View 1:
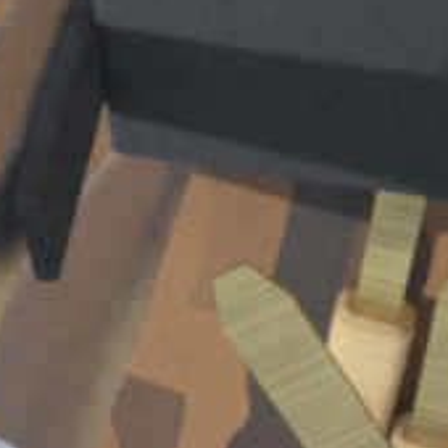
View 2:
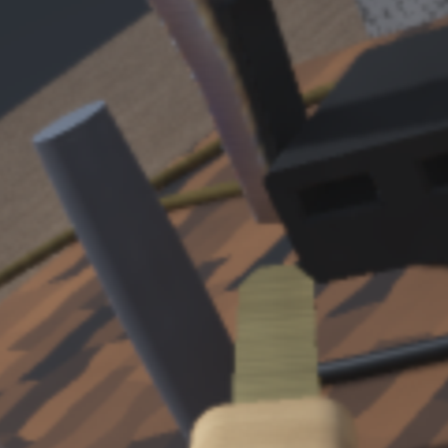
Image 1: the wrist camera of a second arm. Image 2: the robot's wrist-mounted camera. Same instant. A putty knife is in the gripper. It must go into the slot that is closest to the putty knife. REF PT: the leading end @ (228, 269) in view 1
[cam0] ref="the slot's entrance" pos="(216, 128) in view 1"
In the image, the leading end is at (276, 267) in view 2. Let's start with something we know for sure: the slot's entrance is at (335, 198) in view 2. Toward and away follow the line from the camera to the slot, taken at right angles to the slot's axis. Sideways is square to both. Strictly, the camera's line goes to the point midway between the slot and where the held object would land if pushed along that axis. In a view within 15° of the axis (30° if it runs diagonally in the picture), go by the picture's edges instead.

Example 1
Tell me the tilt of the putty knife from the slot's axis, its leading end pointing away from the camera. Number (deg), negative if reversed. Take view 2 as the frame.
+26
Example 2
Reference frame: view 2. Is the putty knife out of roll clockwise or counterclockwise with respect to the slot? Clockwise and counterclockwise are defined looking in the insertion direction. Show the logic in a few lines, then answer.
Across its leading end, its midline runs from (259, 269) to (293, 266)
Matched to the slot, that would run from (261, 274) to (291, 260)
So it's rolled about 19° clockwise
=> clockwise
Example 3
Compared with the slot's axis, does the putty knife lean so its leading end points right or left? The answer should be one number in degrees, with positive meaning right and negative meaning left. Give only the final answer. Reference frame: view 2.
-12
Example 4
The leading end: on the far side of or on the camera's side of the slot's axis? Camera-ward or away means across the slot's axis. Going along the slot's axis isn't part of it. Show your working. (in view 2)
View 2: leading end at (276, 267), slot at (335, 198)
View 1: leading end at (228, 269), slot at (216, 128)
Let g be the gap along the axis, d the offset away from view 2's camera, and s the offset to the right in view 2
s ≈ -1.1 mm
In view 2 it looks 12.8 mm out along the axis: 0.64 g + 0.77 d = 12.8
In view 1 it looks 18.7 mm out along the axis: 0.74 g - 0.52 d - 0.43 s = 18.7
Solving: g = 22.9 mm, d = -2.4 mm
=> camera's side
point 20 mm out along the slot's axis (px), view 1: (222, 240)
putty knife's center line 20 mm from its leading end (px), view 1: (296, 369)
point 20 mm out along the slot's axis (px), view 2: (283, 270)
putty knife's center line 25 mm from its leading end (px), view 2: (276, 336)
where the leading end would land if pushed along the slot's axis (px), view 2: (337, 184)
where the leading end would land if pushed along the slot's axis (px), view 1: (222, 142)
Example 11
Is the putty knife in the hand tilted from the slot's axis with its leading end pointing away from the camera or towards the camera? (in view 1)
away
